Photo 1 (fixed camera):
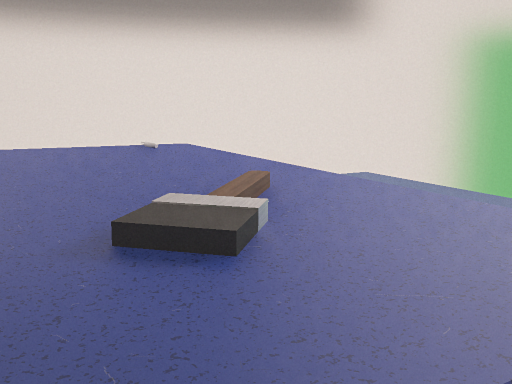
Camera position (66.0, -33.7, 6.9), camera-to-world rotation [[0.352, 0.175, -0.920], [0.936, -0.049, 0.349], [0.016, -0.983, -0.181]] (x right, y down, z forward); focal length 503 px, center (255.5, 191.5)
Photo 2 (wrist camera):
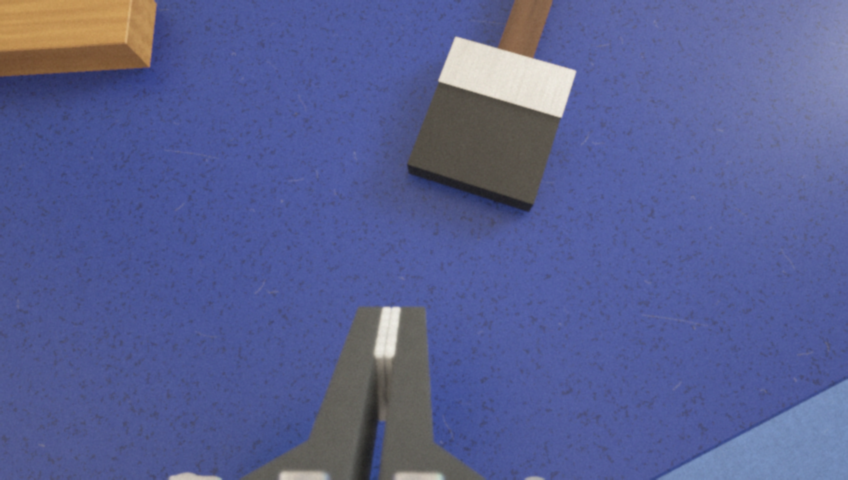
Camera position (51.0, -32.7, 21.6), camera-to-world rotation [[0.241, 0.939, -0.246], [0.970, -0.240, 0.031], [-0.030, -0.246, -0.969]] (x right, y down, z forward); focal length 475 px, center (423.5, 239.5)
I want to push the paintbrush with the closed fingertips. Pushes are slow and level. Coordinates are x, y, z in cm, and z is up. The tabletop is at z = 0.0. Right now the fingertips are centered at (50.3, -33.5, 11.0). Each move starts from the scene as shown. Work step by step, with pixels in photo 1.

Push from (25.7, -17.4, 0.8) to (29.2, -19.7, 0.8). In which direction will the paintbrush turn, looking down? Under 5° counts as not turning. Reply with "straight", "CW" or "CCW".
Center of mass: (217, 207)
Path: (267, 171) to (256, 178)
The line of the push goes through the center of mass.
That leaves almost no lever to turn it.
Answer: straight

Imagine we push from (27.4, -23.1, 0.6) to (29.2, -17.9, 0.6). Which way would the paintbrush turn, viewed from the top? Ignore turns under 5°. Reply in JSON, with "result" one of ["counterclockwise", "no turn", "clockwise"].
Center of mass: (217, 207)
Path: (209, 179) to (277, 179)
Looking along the push, its line passes 10.8 cm left of the center of mass.
Pushing on the left turns it clockwise.
Answer: {"result": "clockwise"}

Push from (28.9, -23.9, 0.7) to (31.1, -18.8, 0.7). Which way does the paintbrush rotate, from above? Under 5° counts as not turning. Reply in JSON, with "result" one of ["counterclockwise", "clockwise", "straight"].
Center of mass: (217, 207)
Path: (204, 180) to (276, 182)
Looking along the push, its line passes 9.0 cm left of the center of mass.
Pushing on the left turns it clockwise.
Answer: {"result": "clockwise"}

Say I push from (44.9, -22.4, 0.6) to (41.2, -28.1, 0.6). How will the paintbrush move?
Center of mass: (217, 207)
Path: (318, 233) to (187, 223)
Looking along the push, its line passes 4.1 cm left of the center of mass.
Pushing on the left turns it clockwise.
Answer: It slides, and turns clockwise by about 20° (seen from above).
